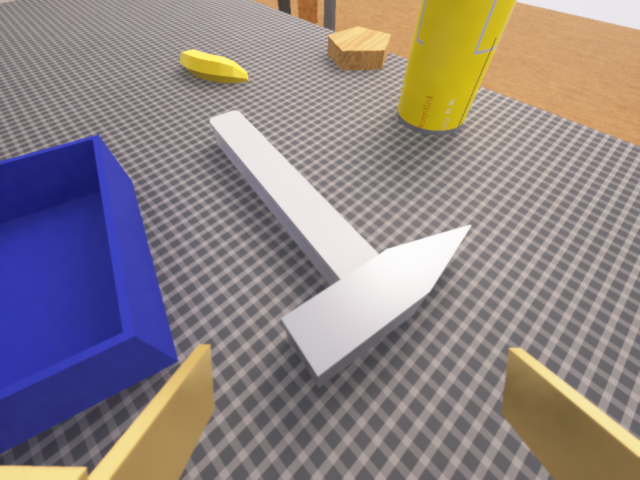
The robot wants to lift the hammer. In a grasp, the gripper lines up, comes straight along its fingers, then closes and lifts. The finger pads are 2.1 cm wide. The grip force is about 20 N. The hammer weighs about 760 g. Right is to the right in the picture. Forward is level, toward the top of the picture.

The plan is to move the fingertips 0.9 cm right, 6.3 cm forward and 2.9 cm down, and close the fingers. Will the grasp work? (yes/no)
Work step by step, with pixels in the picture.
Open fingertips: (277, 250) and (444, 251)
Their height above the table: 4.2 cm
Way in: clear.
Between the pads: nothing. They close 0.5 cm to the side of it.
Answer: no
